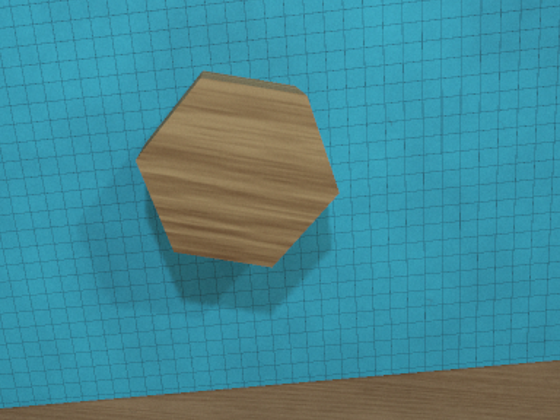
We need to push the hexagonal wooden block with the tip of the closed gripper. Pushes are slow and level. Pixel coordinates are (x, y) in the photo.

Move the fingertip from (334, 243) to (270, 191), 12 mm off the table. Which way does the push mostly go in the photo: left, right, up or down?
left

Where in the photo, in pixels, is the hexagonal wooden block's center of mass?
(236, 166)

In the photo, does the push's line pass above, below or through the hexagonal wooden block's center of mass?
Through it

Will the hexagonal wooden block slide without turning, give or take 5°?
Yes.
